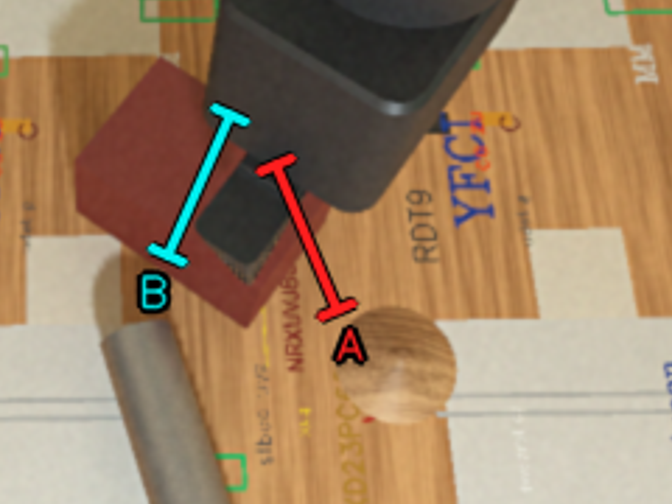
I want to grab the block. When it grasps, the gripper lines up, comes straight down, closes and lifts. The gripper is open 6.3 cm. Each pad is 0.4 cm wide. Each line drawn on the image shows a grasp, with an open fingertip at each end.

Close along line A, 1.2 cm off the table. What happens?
It slips out as the fingers close.
